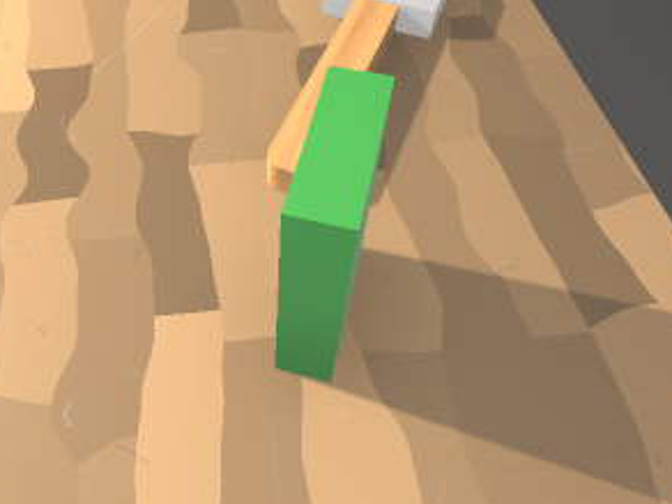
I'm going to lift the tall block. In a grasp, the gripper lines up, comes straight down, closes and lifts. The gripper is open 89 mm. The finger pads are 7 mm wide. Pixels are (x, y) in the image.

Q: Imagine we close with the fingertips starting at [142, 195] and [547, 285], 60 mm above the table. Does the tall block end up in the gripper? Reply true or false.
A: true
